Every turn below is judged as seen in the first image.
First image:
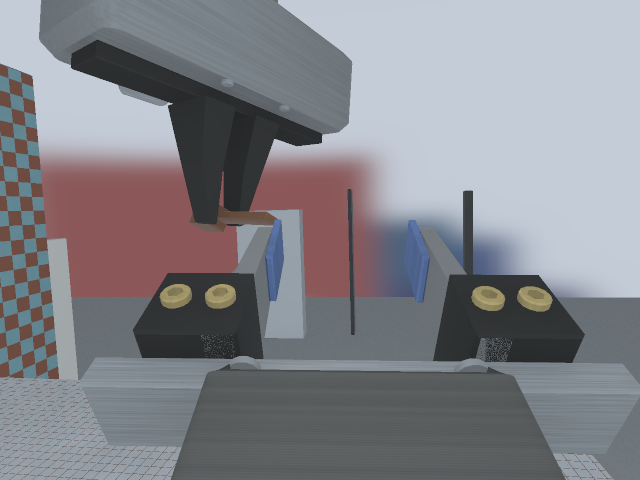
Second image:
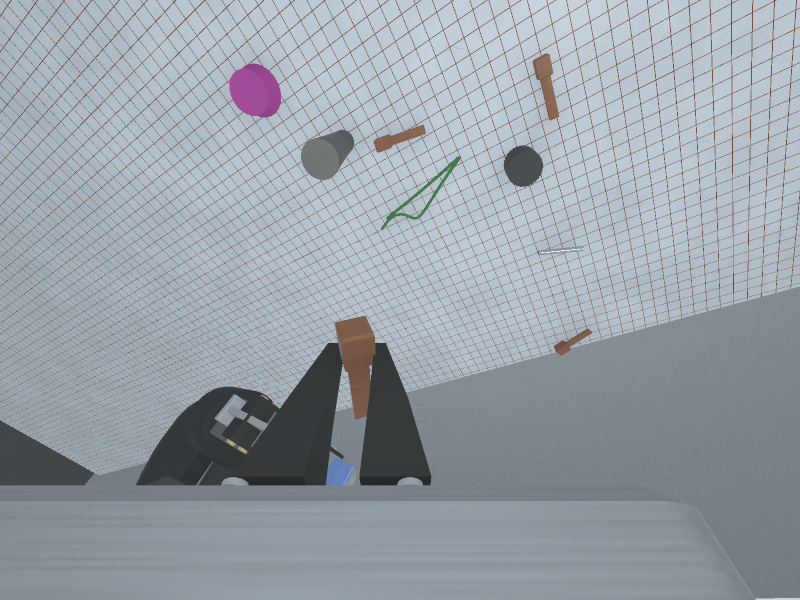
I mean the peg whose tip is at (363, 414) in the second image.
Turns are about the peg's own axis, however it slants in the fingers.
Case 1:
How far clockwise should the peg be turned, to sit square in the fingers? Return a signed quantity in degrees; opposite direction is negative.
-20
